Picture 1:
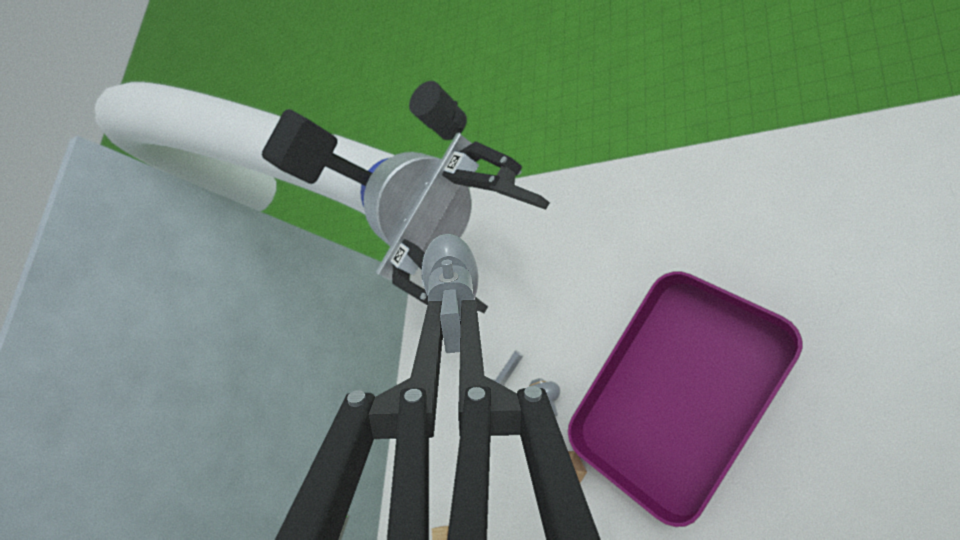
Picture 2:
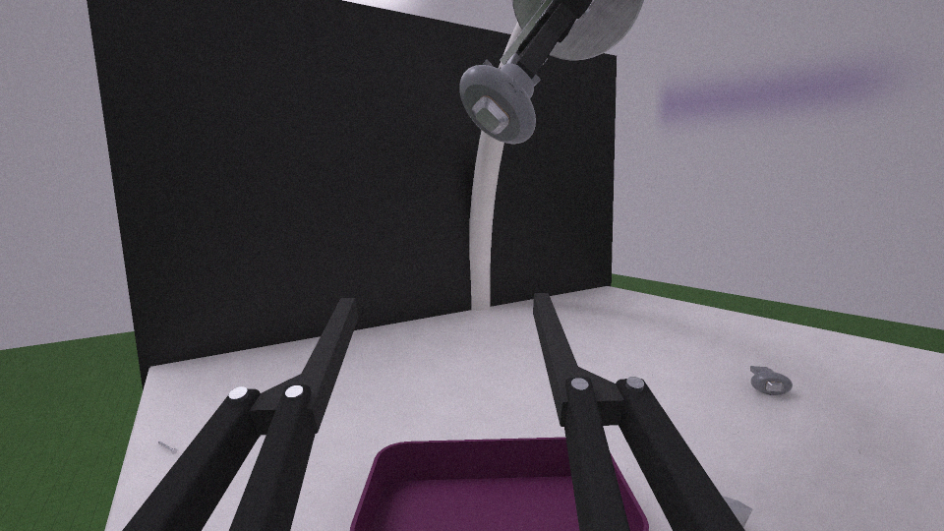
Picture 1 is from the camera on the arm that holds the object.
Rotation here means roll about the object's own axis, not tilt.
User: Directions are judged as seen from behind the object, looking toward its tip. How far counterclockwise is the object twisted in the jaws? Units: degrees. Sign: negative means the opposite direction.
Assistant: +3

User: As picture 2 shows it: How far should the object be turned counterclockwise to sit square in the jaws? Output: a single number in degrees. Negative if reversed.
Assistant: +3

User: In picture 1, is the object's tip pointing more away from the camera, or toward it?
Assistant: Away
